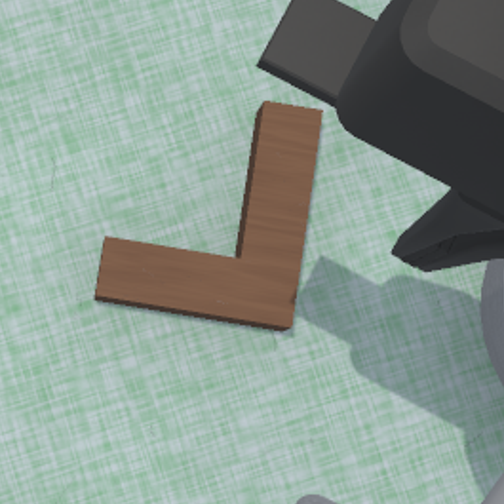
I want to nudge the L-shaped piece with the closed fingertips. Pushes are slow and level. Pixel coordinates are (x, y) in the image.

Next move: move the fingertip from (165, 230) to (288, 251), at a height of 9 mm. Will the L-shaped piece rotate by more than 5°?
No.

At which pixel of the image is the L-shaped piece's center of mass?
(232, 240)

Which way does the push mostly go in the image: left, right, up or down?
right
